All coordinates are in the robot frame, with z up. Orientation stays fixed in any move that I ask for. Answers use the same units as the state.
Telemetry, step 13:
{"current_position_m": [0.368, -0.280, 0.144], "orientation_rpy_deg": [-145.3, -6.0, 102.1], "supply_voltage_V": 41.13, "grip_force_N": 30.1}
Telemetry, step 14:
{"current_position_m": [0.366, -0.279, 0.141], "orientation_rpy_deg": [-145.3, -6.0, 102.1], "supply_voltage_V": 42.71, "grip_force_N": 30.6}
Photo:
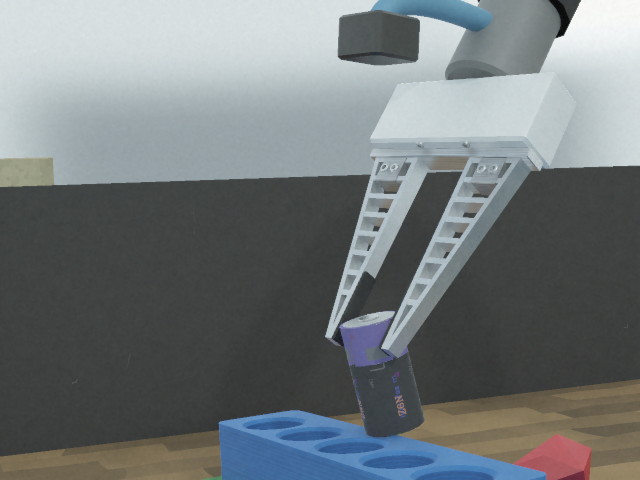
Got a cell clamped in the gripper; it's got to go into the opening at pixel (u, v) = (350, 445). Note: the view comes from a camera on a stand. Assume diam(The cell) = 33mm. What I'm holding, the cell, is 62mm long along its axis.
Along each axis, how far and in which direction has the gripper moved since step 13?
[-0.002, 0.001, -0.003]

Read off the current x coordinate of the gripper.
0.366 m
